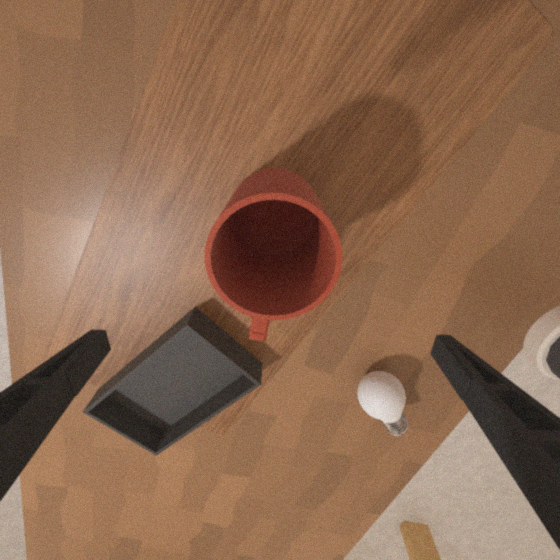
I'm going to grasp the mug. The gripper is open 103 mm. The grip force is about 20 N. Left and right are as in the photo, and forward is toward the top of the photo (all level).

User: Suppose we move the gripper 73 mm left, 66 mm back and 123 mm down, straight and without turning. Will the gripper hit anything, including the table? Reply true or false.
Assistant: true

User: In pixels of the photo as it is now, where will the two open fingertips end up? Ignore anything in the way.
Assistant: (111, 310) and (246, 312)

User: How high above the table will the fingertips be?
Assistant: 65 mm

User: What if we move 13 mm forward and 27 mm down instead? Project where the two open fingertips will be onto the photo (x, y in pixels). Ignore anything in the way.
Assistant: (134, 265) and (407, 270)
